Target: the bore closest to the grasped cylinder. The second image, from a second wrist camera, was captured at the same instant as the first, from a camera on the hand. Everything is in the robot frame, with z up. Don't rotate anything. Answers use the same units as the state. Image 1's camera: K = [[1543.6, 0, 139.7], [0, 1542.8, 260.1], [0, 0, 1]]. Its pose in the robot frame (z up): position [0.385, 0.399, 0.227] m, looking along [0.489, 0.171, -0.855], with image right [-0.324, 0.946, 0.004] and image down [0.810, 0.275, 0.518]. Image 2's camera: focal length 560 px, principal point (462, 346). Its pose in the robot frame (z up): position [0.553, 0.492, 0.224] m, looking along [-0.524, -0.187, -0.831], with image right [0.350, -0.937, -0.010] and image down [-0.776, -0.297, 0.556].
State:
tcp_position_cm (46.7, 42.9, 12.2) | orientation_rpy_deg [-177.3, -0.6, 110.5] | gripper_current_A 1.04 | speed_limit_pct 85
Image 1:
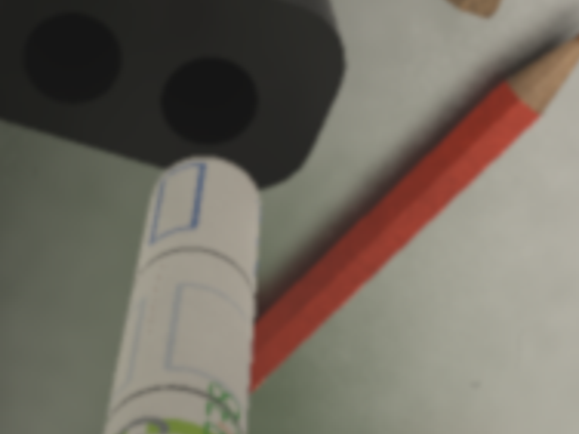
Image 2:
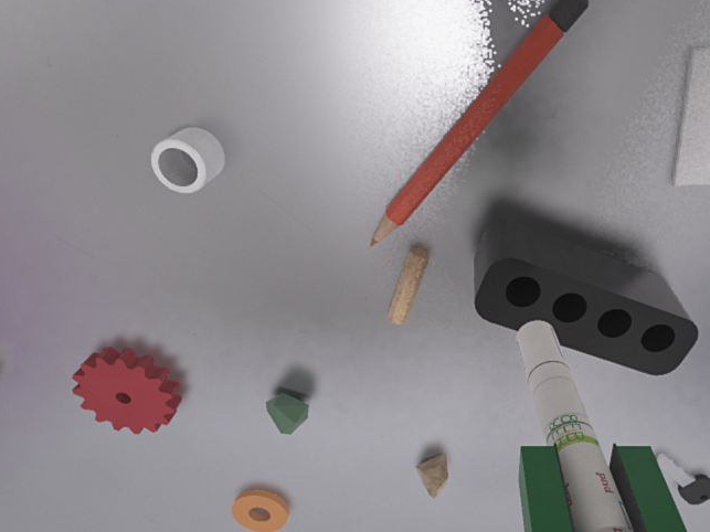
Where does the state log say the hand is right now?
(46.7, 42.9, 12.2)
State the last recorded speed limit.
85%
